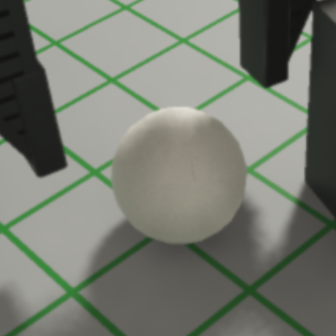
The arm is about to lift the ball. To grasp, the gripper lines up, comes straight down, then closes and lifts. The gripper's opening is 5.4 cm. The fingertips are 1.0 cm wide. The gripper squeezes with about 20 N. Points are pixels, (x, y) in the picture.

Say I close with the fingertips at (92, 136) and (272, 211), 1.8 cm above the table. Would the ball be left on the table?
No.
